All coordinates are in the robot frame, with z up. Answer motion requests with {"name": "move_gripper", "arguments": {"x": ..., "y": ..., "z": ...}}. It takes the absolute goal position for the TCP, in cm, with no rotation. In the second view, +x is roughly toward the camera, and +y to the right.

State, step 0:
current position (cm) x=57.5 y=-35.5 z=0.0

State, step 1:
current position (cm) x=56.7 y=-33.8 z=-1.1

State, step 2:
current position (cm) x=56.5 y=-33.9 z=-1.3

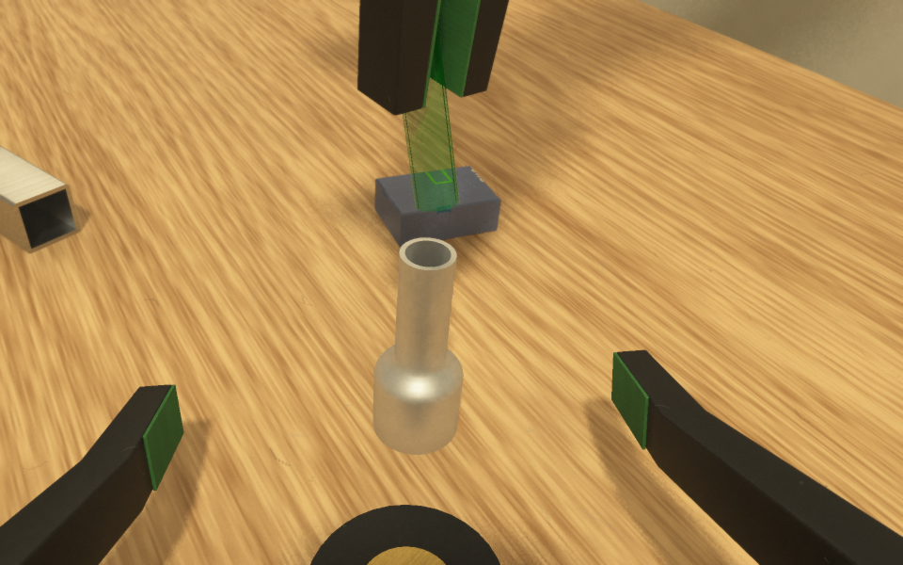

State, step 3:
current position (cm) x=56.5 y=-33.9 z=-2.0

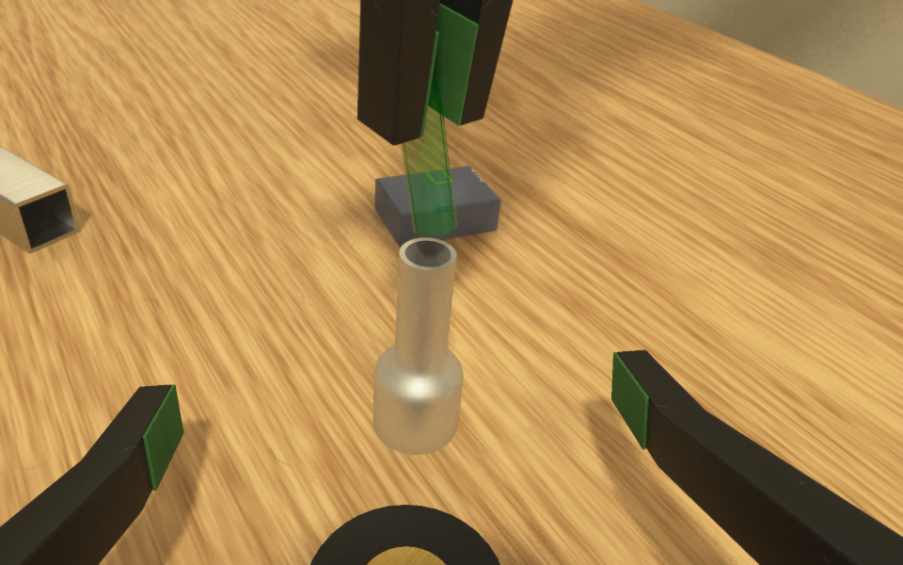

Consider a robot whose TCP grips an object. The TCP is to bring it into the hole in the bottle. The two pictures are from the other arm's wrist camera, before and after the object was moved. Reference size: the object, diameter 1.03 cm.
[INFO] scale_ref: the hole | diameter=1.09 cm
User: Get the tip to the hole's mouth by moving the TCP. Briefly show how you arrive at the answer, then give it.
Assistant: Now at x=56.5 y=-33.9 z=-2.0
Move by x=0.4 y=-0.1 z=-0.4
x: 56.5 + 0.4 = 56.9
y: -33.9 - 0.1 = -34.0
z: -2.0 - 0.4 = -2.4
=> {"name": "move_gripper", "arguments": {"x": 56.9, "y": -34.0, "z": -2.4}}
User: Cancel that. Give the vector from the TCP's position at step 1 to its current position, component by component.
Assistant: x=-0.2 y=-0.1 z=-0.9
